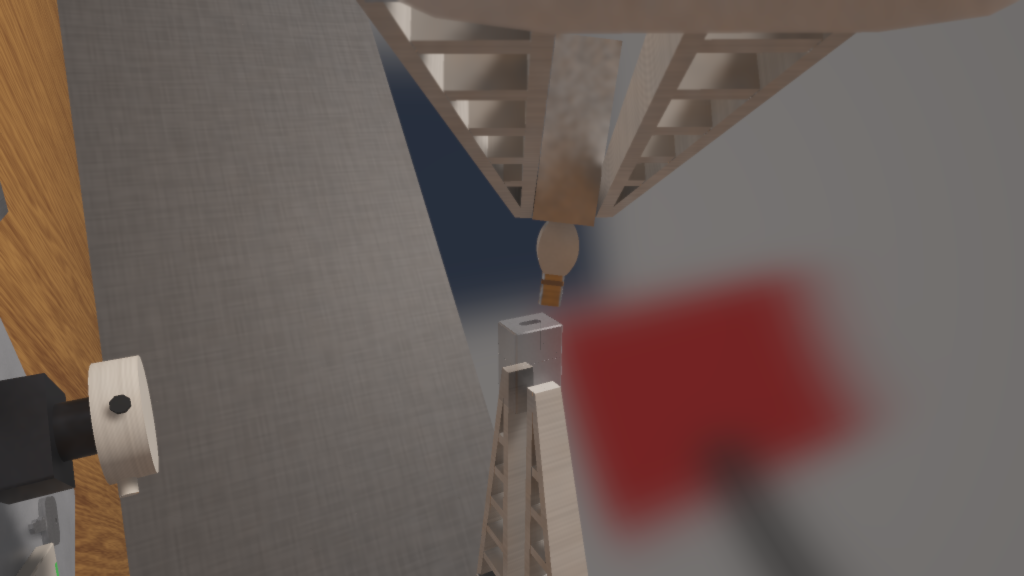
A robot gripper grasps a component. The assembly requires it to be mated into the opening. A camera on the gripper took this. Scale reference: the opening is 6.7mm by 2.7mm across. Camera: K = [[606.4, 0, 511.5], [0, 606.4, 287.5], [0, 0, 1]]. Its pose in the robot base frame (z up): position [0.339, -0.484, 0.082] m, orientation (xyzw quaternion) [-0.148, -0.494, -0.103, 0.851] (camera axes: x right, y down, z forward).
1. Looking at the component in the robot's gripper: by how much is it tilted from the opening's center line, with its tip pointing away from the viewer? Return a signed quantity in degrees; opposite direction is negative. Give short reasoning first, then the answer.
If it were straight, the component would be seen about 70° from end-on
It's seen about 74° from end-on
Its tail end leans 74 - 70 = 4° away from the viewer, so its tip points toward the viewer
So: -4
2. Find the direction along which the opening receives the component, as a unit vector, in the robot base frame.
[0.05, 1.00, 0.01]
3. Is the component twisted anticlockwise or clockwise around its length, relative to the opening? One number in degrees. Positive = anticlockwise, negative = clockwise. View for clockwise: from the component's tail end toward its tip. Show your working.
Across its tip, its midline runs from (538, 303) to (560, 306)
Matched to the opening, that would run from (539, 305) to (558, 304)
So it's rolled about 27° clockwise
So: -27
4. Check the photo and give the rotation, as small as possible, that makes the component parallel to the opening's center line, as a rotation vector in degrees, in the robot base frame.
[8, 0, 0]
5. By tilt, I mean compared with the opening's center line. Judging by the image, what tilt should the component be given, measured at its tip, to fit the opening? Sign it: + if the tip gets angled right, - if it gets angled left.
7°
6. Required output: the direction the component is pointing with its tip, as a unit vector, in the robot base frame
[0.04, 0.99, -0.13]
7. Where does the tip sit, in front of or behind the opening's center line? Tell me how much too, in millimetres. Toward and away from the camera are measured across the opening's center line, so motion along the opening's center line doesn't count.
6.2 mm in front
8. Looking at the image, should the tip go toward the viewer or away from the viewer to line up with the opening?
Away
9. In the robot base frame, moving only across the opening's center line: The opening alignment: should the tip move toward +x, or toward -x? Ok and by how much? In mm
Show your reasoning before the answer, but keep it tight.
Move to the right ≈ -5.2 mm, along [0.53, -0.03, 0.85]
Move away from the viewer ≈ 6.2 mm, along [-0.85, 0.04, 0.53]
x: -5.2 × 0.53 + 6.2 × -0.85 = -8.0 mm
So: 8.0 mm -x
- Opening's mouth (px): (530, 322)
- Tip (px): (549, 304)
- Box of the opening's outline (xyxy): [518, 319, 540, 325]
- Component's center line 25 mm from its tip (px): (562, 210)
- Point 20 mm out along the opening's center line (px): (530, 252)
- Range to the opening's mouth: 16.8 cm
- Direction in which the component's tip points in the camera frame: [-0.12, 0.96, 0.26]
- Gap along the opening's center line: 7.5 mm
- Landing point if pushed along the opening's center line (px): (548, 331)
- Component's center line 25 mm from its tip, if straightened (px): (550, 211)
